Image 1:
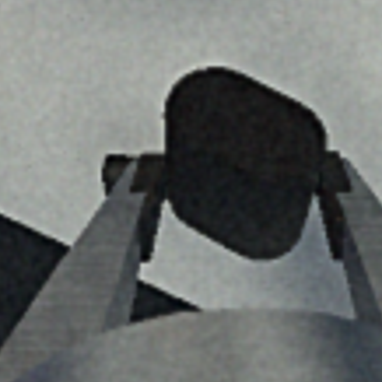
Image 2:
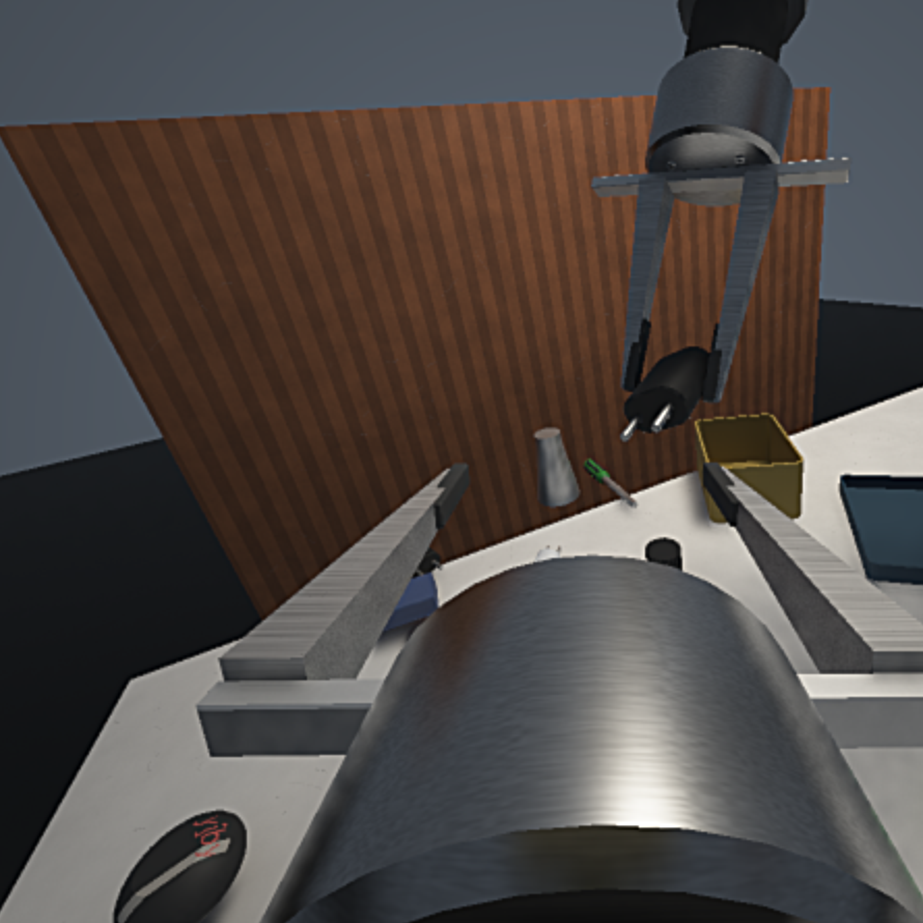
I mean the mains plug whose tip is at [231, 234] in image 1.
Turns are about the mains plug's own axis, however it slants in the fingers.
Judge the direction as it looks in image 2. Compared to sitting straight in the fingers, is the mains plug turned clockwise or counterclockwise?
counterclockwise
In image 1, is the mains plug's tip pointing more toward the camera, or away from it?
away
